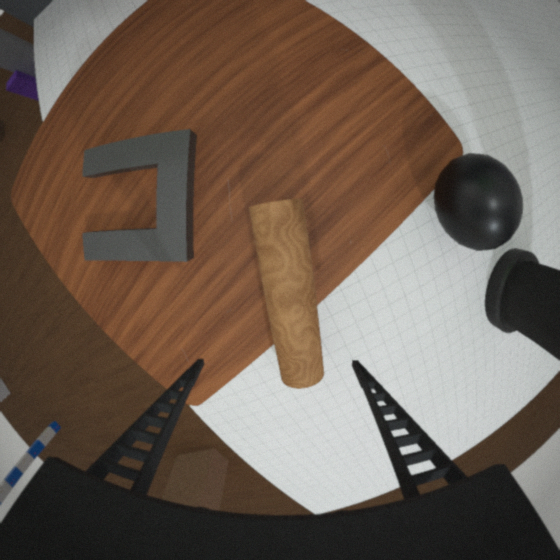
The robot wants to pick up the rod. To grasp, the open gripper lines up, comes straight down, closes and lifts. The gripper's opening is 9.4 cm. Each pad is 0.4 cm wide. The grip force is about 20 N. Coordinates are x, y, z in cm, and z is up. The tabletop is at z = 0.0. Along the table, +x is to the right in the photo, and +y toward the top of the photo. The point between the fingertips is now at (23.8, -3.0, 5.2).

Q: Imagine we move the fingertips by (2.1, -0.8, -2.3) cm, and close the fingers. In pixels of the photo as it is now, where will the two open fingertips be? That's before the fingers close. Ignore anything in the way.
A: (242, 355) and (369, 353)

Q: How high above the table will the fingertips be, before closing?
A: 2.9 cm

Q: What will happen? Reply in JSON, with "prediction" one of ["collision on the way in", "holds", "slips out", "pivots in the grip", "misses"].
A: {"prediction": "slips out"}

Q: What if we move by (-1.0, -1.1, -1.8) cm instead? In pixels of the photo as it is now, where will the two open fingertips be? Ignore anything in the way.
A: (200, 360) and (330, 362)

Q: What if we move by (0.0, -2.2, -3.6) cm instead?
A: (219, 360) and (337, 361)

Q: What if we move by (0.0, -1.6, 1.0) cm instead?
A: (203, 390) and (352, 391)
